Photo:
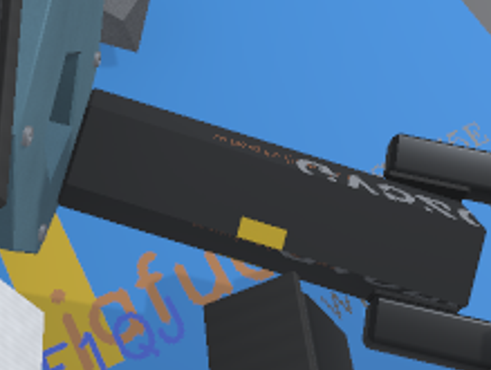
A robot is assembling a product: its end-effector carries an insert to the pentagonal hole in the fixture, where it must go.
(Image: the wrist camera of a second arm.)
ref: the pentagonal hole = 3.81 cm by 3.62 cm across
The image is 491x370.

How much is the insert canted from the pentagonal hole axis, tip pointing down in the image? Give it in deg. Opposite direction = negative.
-5
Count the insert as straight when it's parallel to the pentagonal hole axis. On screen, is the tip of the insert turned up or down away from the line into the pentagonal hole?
up
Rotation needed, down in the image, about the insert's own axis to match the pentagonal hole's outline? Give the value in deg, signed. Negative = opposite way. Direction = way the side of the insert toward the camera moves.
-8
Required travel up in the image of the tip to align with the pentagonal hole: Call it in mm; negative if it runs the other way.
+8.8
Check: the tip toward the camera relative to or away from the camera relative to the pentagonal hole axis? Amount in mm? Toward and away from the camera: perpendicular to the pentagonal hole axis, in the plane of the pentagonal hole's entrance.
Unclear from this view: somewhere between 2.0 mm toward and 13.0 mm away. A closer look or another angle would help.
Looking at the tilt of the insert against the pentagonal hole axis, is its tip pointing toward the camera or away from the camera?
toward
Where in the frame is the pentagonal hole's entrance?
[63, 110]
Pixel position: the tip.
[74, 144]
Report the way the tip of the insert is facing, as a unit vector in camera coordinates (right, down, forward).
[-0.95, -0.30, -0.02]
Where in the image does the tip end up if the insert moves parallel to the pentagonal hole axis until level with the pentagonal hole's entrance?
[58, 141]
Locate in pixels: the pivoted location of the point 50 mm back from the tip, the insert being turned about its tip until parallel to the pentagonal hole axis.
[246, 182]
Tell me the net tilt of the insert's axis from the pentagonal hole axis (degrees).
11°
